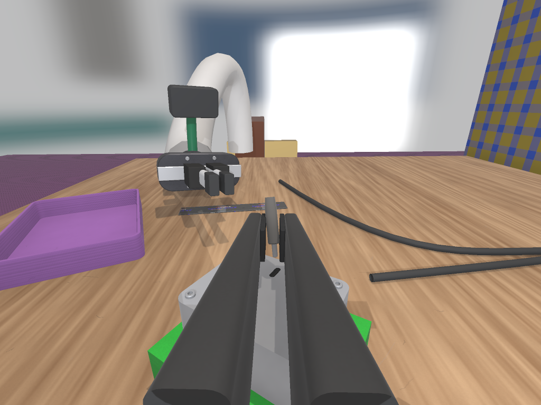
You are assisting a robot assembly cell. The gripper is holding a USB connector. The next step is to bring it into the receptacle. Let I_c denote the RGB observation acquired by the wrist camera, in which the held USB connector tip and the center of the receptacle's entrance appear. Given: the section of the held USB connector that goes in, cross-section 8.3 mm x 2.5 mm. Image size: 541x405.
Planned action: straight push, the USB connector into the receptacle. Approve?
No. Swing the USB connector's upper end 5° right and 20° closer to the camera, pivoting on its tip. Roll it 30° clockwise, as seen from its upper end. Then guide it straight in.
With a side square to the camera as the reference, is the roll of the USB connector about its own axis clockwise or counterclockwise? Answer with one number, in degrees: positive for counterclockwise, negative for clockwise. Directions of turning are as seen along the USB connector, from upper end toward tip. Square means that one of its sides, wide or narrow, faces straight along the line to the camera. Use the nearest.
-2
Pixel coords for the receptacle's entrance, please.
(275, 272)
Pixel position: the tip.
(275, 255)
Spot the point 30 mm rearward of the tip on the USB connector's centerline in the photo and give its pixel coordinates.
(269, 197)
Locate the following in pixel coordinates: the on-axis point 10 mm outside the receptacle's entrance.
(275, 256)
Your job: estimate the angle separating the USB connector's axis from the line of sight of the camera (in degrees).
77°
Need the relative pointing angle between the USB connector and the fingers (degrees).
110°
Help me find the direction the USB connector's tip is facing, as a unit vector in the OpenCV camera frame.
[0.09, 1.00, 0.02]
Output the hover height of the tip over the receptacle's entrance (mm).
10.3 mm
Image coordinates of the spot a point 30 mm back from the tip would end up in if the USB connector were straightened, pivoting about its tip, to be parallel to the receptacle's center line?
(275, 201)
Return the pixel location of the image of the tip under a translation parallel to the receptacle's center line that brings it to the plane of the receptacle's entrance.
(275, 272)
